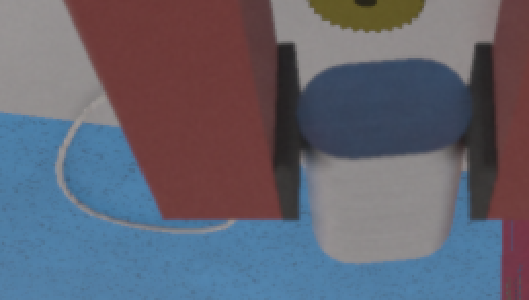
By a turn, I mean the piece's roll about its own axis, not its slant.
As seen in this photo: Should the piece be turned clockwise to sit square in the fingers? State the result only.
Yes
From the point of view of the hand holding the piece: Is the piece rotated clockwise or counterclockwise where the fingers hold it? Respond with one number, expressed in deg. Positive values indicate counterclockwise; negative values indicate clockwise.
5
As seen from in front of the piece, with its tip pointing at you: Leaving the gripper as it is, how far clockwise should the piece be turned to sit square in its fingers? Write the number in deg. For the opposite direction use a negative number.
-5
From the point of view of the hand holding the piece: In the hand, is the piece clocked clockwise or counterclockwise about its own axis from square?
Counterclockwise
